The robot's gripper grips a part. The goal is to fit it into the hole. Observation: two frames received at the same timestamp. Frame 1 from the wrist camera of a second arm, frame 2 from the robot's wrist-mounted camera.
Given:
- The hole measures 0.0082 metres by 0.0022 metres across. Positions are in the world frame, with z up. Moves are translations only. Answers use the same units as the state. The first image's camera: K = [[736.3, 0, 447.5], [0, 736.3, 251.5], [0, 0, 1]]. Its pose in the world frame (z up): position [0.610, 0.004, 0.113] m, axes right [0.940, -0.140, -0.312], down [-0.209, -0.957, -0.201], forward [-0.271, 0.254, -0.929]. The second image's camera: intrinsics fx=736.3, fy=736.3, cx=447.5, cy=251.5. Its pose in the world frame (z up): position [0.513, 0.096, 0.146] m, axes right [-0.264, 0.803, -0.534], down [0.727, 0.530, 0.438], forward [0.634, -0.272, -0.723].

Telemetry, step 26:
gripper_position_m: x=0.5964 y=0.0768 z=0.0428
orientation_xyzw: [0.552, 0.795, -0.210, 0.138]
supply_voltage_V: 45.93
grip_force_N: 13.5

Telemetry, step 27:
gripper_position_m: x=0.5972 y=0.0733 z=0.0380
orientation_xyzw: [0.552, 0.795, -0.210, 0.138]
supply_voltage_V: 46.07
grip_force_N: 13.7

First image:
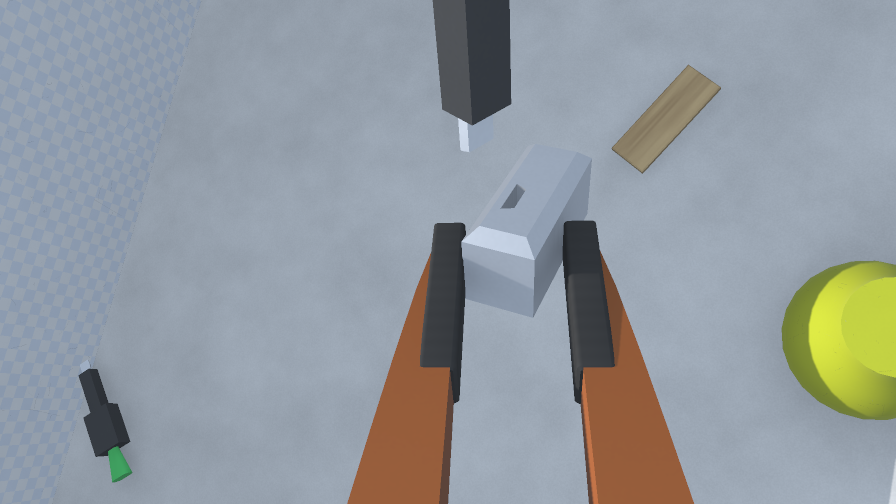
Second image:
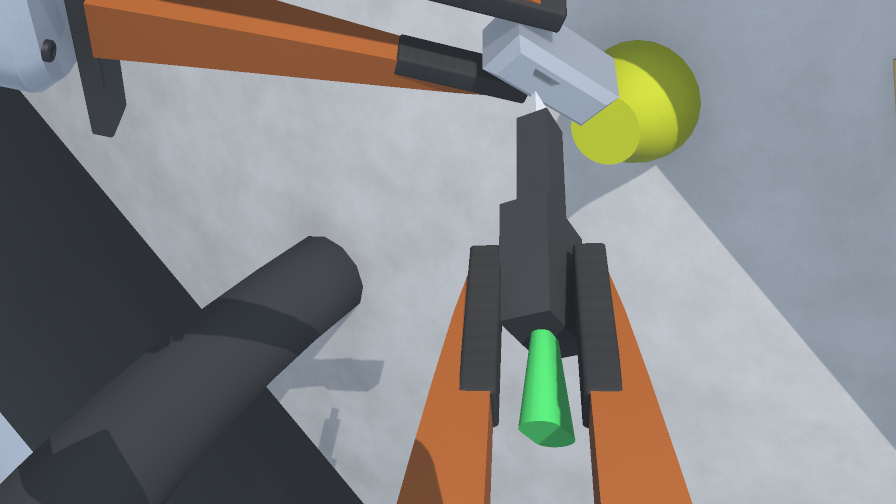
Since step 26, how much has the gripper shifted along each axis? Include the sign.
x=0.0008 y=-0.0035 z=-0.0048
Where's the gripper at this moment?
x=0.5972 y=0.0733 z=0.0380
